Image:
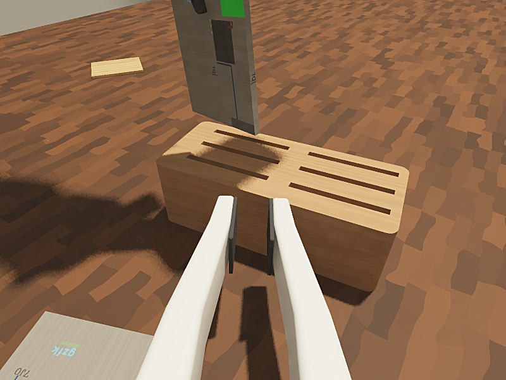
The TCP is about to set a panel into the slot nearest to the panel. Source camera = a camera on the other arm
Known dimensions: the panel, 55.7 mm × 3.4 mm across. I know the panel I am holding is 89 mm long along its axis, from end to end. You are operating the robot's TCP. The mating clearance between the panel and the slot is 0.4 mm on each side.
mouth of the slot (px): (226, 166)
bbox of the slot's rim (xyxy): [185, 154, 269, 180]
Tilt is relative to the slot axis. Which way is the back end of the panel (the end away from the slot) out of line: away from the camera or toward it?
Away from the camera
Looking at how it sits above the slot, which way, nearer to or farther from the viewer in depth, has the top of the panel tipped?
Away from the viewer
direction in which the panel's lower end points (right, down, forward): [0.08, 0.82, 0.57]
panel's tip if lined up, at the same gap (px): (223, 121)
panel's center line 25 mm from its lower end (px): (216, 76)
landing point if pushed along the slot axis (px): (226, 166)
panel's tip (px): (223, 121)
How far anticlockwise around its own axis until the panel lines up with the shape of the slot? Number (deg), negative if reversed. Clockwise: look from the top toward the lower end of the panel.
22
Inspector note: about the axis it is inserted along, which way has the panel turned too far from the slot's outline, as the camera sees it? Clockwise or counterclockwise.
clockwise
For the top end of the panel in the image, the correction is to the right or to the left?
right
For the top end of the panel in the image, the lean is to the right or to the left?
left
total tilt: 7 deg
